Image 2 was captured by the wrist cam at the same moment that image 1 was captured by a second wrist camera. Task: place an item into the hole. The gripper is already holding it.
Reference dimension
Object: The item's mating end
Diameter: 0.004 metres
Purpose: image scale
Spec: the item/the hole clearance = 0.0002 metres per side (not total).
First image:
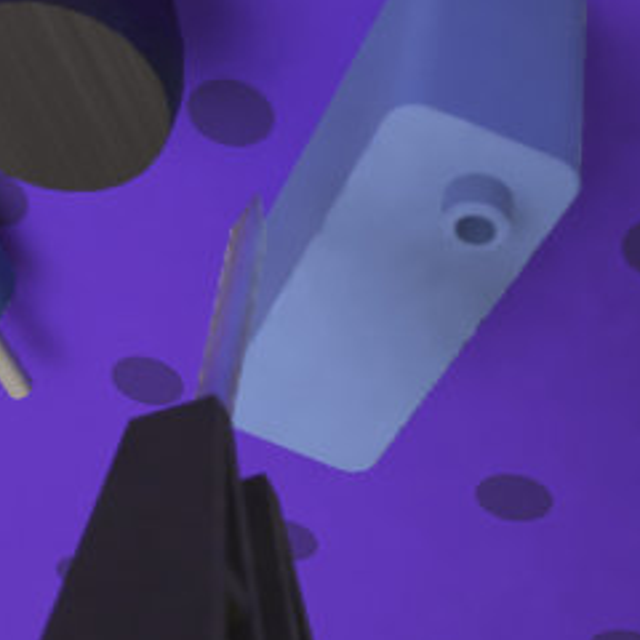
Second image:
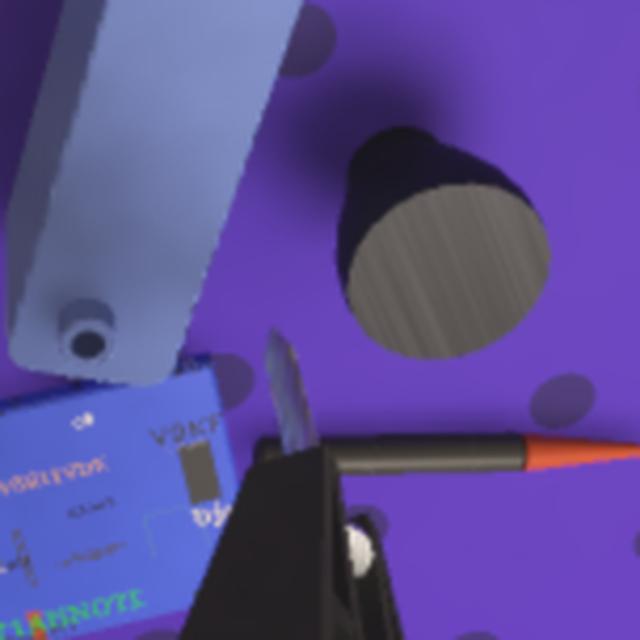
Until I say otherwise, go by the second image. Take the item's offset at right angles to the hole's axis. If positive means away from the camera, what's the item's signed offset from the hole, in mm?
+3.1 mm
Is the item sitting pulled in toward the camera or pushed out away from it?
Pushed out away from the camera, 3.1 mm.
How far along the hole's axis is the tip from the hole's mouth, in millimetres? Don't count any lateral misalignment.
0.2 mm
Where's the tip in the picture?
(272, 327)
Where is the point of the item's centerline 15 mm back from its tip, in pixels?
(289, 397)
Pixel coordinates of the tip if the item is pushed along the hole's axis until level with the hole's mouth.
(272, 327)
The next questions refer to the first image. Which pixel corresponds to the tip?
(257, 195)
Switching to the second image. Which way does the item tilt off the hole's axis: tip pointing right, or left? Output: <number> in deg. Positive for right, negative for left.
2
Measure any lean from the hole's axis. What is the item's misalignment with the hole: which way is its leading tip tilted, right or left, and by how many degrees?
Right, 2 degrees
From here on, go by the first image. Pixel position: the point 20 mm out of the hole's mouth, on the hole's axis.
(459, 372)
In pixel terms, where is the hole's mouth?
(475, 230)
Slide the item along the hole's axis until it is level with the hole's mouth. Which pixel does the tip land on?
(257, 194)
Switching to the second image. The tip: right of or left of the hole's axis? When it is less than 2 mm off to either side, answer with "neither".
right
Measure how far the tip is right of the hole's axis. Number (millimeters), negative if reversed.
23.7
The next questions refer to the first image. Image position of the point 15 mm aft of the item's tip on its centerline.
(235, 298)
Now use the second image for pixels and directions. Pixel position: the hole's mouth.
(87, 344)
